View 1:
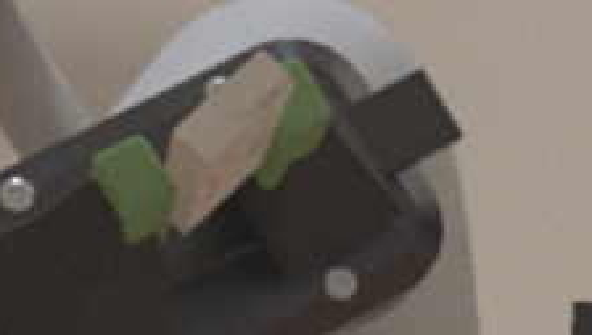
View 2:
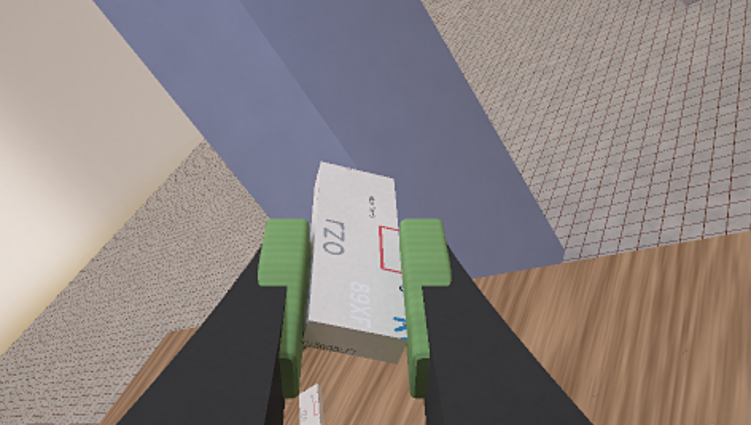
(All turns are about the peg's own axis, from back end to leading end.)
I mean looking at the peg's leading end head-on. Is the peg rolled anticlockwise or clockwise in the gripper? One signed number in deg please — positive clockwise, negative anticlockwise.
-15
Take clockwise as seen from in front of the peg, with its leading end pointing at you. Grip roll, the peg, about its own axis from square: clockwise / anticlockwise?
anticlockwise
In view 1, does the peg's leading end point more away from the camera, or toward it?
toward
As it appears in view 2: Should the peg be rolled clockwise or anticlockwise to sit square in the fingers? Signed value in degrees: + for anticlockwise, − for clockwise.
15
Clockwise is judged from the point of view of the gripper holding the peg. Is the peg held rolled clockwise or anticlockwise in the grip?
clockwise
